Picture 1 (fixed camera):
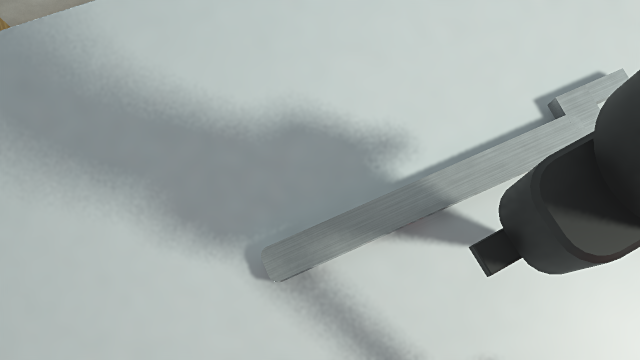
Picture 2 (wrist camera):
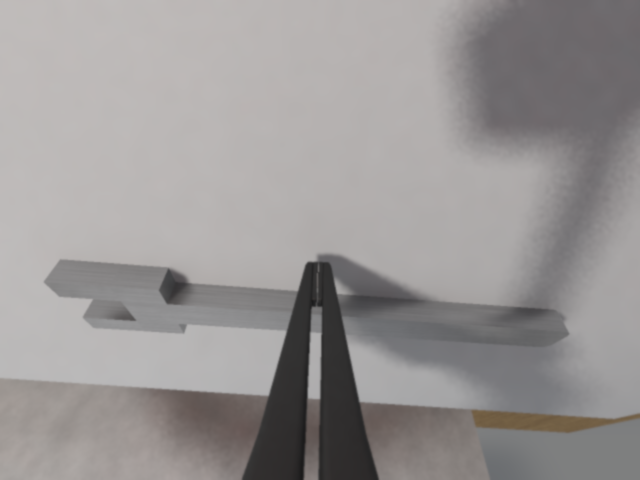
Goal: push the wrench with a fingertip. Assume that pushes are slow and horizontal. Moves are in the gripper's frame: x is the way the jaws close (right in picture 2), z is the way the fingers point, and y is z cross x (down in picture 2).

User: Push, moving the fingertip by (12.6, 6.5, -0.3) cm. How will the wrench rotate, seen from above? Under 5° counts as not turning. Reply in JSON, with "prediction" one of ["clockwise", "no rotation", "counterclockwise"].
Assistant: {"prediction": "clockwise"}

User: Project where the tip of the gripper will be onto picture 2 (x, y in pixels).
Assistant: (529, 337)

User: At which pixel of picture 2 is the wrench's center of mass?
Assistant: (305, 312)
